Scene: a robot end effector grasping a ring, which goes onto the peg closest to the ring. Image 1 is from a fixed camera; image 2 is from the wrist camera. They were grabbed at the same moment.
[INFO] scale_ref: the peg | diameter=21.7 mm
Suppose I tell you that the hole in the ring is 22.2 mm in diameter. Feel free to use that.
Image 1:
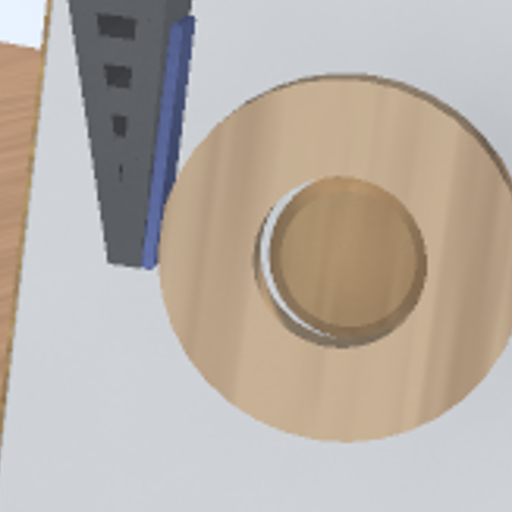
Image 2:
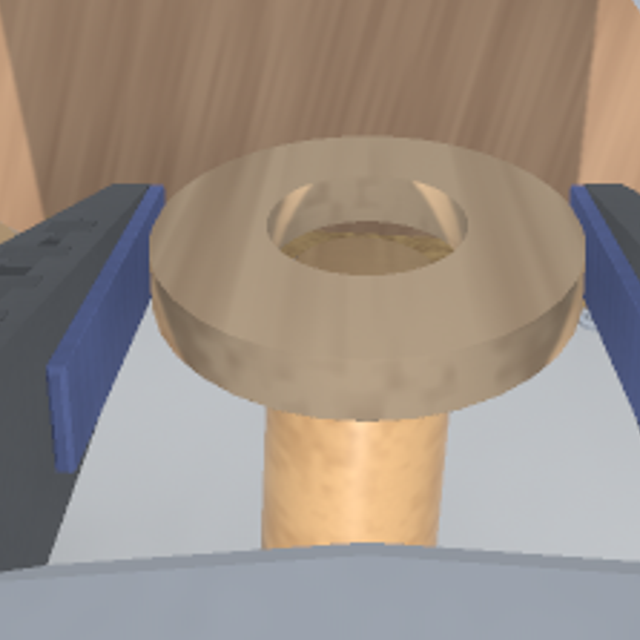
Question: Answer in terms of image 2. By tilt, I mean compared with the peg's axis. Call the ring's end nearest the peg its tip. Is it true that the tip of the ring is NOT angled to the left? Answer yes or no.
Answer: yes
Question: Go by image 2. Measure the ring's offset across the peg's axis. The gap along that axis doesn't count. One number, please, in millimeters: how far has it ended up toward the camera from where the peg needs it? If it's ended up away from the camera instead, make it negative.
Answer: +1 mm
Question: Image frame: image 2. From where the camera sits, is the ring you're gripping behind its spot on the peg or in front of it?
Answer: In front
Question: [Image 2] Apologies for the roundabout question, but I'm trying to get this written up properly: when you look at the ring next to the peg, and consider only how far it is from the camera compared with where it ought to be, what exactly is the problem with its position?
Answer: It's too close to the camera
